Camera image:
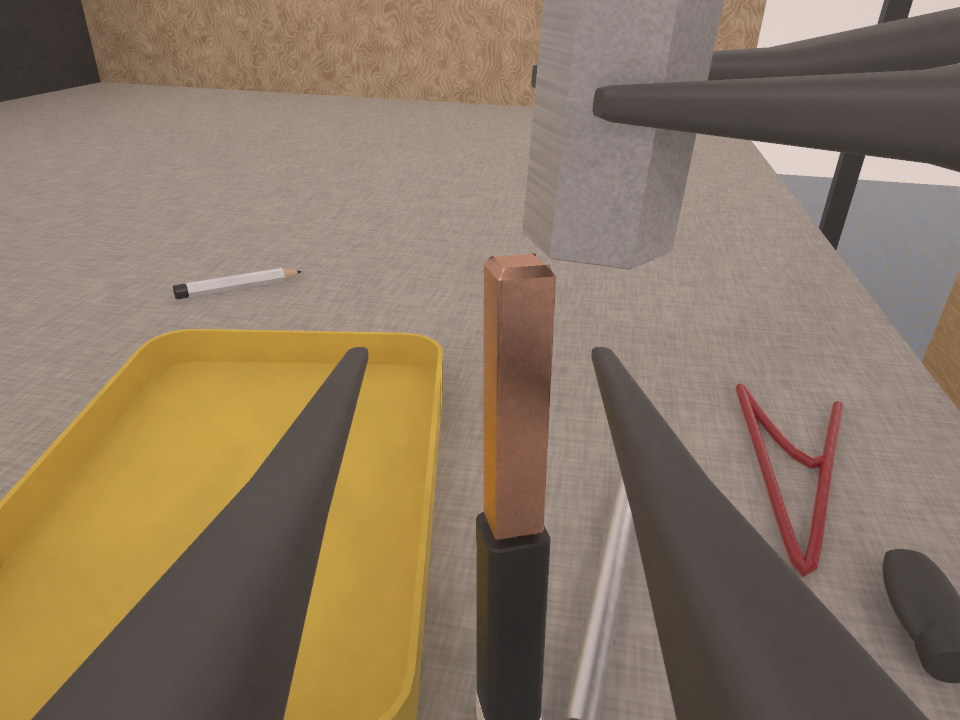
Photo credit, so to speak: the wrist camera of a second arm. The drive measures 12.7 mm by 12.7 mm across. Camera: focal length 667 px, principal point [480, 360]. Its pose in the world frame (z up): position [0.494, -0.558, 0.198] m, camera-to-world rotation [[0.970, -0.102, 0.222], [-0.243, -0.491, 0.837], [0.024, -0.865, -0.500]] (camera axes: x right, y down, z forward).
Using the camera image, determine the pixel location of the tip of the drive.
[519, 260]

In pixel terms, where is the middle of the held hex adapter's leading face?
[595, 243]

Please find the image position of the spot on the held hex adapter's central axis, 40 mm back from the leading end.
[628, 18]

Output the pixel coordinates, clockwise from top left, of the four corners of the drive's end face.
[489, 255], [535, 252], [551, 265], [502, 269]

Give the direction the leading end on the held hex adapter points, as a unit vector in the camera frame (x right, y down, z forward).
[-0.06, 0.87, 0.48]

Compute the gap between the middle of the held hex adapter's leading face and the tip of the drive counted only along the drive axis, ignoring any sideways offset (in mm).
5.4 mm

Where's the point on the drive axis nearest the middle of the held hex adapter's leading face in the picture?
[519, 235]

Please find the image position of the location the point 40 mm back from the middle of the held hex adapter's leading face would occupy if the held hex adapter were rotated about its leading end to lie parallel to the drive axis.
[611, 18]

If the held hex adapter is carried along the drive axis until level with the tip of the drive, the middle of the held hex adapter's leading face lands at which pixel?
[593, 269]

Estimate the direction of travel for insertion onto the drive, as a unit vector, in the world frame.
[0.00, -0.10, -1.00]

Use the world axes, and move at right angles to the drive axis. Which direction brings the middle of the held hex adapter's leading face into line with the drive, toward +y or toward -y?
+y

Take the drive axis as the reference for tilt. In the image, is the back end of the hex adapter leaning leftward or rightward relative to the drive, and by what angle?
Rightward, 4°

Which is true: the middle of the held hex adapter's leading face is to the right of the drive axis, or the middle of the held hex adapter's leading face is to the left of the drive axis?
right

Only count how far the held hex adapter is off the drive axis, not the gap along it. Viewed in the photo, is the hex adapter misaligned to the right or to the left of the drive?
Right

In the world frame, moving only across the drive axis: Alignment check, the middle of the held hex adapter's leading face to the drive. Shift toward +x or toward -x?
-x

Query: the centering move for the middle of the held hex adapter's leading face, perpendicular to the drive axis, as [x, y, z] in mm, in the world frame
[-12.8, 9.7, -0.9]

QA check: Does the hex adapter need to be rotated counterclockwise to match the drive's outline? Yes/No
No

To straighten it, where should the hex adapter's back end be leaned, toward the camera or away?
It should be leaned away from the camera.

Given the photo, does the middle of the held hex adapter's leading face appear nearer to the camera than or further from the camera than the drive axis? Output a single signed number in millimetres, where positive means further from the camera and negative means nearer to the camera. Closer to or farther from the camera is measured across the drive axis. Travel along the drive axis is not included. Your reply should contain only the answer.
-4.6

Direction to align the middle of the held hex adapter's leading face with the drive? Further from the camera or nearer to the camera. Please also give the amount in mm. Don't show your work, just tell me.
further, 4.6 mm
